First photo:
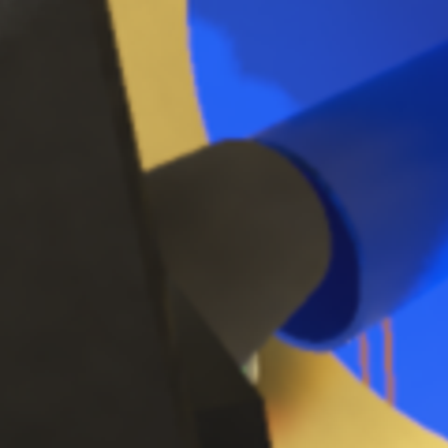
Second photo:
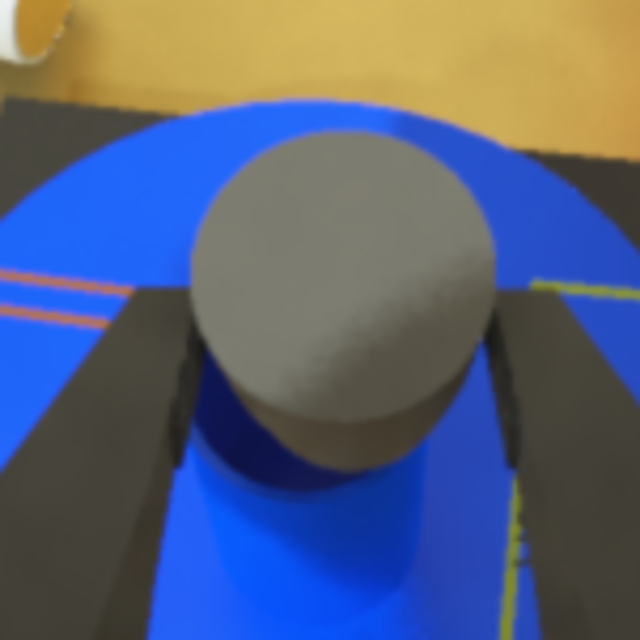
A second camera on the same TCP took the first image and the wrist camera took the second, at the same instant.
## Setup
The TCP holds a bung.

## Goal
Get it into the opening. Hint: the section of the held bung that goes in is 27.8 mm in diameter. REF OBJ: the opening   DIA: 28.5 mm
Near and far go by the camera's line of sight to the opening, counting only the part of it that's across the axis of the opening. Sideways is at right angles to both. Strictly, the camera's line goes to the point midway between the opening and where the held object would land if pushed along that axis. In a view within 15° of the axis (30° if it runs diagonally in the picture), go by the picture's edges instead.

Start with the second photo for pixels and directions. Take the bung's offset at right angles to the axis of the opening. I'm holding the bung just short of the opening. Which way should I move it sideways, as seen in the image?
Left.
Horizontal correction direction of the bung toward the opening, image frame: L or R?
L
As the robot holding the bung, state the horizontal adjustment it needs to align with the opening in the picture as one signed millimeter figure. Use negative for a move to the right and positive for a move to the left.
+5.9 mm
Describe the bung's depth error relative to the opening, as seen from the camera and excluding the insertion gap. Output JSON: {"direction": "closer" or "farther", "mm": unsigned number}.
{"direction": "closer", "mm": 1.2}
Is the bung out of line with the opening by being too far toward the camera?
Yes
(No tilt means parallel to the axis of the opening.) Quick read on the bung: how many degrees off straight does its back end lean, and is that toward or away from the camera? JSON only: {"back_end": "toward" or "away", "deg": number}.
{"back_end": "toward", "deg": 10}
